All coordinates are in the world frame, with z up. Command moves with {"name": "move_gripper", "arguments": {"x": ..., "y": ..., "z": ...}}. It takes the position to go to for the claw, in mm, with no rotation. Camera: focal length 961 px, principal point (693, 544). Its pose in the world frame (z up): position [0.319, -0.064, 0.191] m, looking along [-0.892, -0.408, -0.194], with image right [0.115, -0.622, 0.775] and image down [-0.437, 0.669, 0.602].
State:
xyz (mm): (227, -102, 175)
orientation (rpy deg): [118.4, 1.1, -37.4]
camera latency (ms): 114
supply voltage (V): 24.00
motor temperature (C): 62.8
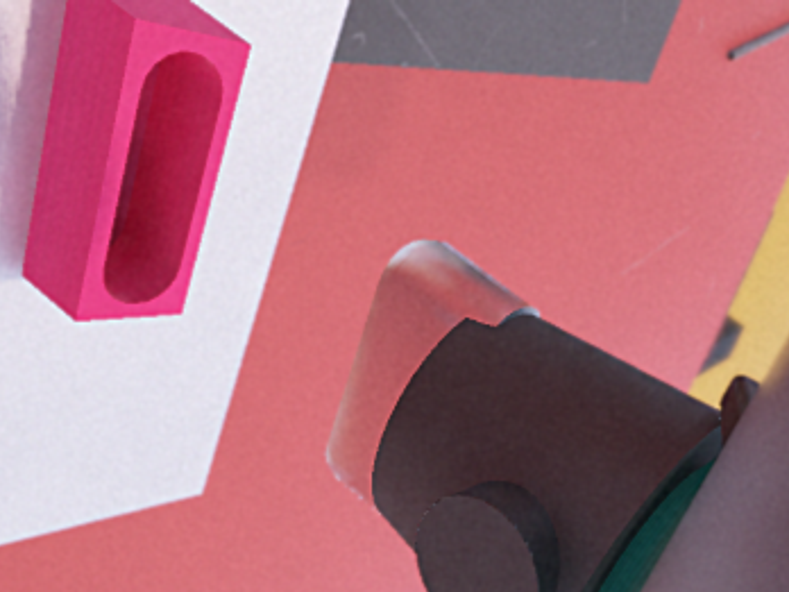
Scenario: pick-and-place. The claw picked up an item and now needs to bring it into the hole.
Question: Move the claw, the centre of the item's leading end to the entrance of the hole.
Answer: {"name": "move_gripper", "arguments": {"x": 227, "y": -102, "z": 139}}

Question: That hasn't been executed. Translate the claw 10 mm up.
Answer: {"name": "move_gripper", "arguments": {"x": 227, "y": -102, "z": 185}}

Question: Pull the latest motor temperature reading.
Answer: 62.8 C
